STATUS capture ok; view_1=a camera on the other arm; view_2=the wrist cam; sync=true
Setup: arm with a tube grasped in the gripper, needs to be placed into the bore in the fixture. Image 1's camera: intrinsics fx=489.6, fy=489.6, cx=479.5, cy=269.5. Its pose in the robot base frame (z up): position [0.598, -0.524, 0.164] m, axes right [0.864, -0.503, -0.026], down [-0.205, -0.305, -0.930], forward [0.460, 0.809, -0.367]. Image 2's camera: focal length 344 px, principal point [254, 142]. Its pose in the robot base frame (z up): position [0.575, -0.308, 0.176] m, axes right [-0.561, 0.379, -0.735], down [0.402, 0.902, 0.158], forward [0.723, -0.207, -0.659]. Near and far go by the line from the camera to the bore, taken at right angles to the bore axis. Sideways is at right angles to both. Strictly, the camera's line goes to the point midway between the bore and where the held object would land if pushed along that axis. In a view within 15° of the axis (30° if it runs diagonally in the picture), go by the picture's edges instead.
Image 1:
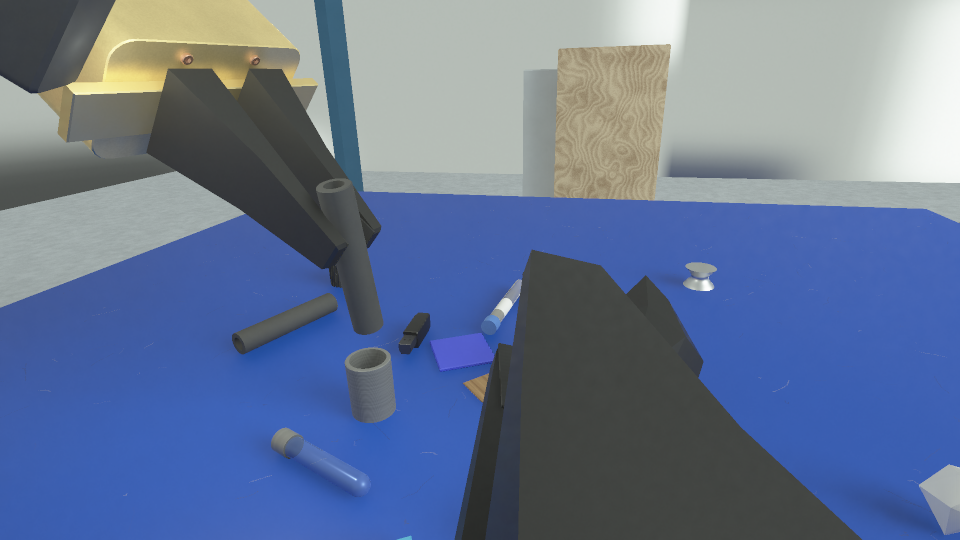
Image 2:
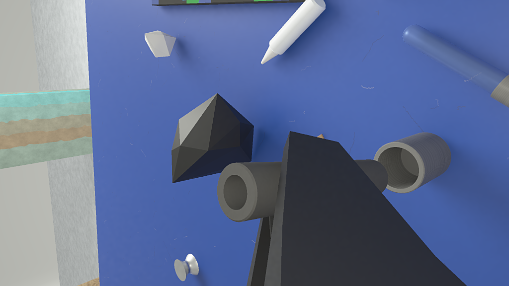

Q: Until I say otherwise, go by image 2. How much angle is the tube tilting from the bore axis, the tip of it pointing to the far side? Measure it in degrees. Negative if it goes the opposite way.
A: 8
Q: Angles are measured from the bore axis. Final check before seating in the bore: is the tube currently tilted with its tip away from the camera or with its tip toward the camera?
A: It is tilted with its tip 8° away from the camera.
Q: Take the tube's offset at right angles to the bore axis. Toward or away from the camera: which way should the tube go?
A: Toward the camera
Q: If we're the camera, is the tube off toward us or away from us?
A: away from us
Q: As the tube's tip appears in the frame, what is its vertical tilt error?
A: Tip tilted down
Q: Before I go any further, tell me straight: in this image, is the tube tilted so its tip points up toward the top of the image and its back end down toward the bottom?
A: No
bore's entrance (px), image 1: [367, 358]
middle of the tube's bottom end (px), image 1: [368, 325]
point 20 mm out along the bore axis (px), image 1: [363, 323]
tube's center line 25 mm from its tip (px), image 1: [358, 283]
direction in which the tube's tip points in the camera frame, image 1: [0.07, 0.84, 0.53]
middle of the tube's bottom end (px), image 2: [370, 177]
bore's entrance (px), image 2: [397, 168]
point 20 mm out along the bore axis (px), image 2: [374, 178]
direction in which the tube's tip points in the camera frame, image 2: [0.70, 0.02, 0.71]
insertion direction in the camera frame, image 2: [0.74, -0.16, 0.66]
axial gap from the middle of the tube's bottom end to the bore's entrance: 19.0 mm
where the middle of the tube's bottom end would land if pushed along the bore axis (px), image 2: [392, 168]
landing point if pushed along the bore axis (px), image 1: [372, 358]
